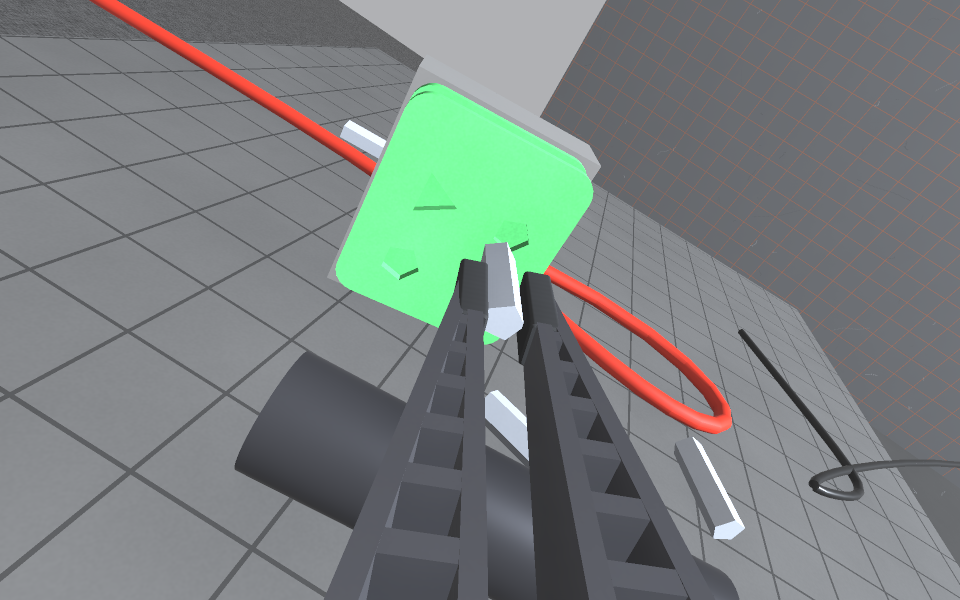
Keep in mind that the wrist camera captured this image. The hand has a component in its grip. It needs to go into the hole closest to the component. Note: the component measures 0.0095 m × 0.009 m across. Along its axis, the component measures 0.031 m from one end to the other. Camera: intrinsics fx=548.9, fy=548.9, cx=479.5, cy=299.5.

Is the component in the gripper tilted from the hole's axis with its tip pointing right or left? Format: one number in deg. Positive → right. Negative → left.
-1
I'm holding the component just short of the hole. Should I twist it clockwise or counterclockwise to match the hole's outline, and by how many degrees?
Clockwise, 15 degrees.
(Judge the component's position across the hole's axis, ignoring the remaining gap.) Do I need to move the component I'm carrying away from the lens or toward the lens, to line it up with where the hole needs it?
I need to move it toward the lens.
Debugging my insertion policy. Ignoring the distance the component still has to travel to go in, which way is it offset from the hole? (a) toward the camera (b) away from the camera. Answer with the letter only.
b
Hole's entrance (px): [512, 236]
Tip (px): [497, 256]
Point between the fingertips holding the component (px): [501, 285]
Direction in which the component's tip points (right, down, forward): [-0.02, -0.53, 0.85]
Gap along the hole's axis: 1 mm
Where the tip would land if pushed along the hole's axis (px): [497, 254]
